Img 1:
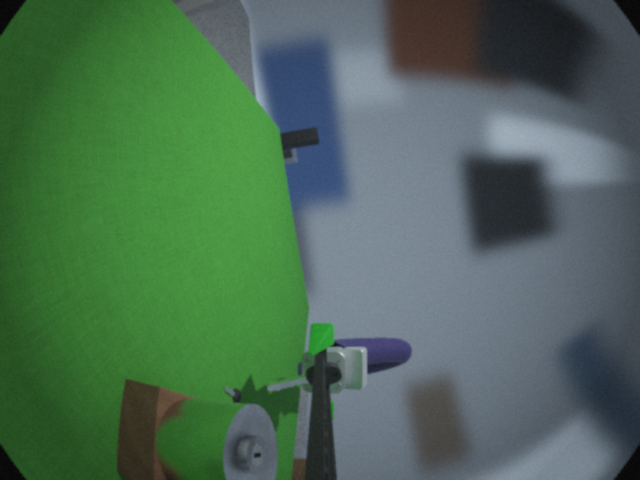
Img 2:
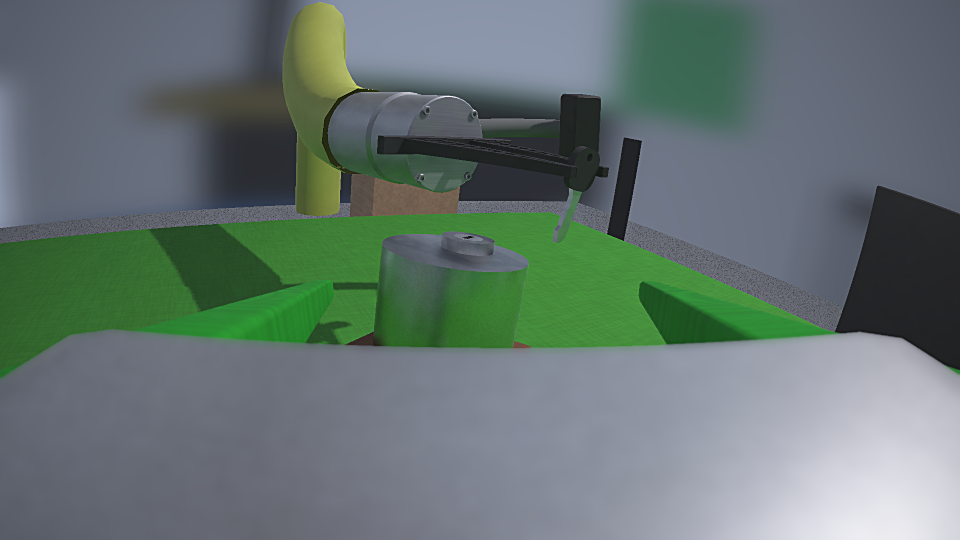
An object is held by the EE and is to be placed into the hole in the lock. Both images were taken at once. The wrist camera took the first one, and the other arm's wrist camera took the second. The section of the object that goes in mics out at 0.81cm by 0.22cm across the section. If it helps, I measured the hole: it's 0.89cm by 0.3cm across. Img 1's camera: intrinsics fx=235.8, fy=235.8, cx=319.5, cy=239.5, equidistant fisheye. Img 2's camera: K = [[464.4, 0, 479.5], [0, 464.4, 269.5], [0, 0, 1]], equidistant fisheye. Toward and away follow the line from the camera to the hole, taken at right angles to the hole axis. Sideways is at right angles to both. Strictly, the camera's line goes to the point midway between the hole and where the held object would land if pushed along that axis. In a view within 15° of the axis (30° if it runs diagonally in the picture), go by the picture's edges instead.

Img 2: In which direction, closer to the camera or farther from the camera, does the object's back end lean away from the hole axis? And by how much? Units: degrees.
4 deg closer
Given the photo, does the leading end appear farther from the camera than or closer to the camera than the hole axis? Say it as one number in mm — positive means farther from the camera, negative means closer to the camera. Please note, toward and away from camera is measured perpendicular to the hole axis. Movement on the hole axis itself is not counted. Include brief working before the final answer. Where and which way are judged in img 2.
Img 2: leading end at (556, 242), hole at (468, 237)
Img 1: leading end at (267, 388), hole at (257, 455)
Let g be the gap along the axis, d the offset away from img 2's camera, and s the offset to the right in img 2
s ≈ 39.9 mm
In img 2 it looks 3.9 mm out along the axis: 0.98 g + 0.18 d - 0.02 s = 3.9
In img 1 it looks 3.4 mm out along the axis: 0.89 g - 0.39 d - 0.21 s = 3.4
Solving: g = 7.3 mm, d = -13.6 mm
=> -13.6
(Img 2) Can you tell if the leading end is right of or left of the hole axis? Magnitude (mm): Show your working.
Leading end at (556, 242), hole at (468, 237)
Gap along the axis ≈ 7.2 mm
Pushed straight in, it lands at (553, 257)
Its miss has a component of 86.9 px right
Scale that way ≈ 2.18 px/mm
Offset = 86.9 / 2.18 = 39.9 mm
=> 39.9 mm right
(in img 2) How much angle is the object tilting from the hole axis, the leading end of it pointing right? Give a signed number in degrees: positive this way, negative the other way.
-9
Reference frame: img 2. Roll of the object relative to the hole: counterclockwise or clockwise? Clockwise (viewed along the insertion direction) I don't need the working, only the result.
clockwise
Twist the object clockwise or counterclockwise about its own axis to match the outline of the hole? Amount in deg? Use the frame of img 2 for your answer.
22 deg counterclockwise
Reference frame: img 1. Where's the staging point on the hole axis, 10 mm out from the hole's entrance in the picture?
(274, 456)
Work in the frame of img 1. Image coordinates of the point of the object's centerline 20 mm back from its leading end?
(300, 381)
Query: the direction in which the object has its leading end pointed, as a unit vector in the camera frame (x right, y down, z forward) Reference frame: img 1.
[-0.95, 0.31, -0.02]
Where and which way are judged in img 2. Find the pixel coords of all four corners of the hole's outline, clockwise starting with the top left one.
(461, 237), (469, 235), (475, 237), (467, 239)
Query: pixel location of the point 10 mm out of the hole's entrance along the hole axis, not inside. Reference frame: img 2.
(471, 216)
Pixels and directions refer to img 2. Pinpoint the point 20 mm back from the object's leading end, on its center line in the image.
(571, 199)
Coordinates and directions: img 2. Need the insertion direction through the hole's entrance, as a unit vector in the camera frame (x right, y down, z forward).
[-0.15, 0.96, 0.24]
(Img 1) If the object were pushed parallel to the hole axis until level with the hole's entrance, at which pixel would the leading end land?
(256, 388)
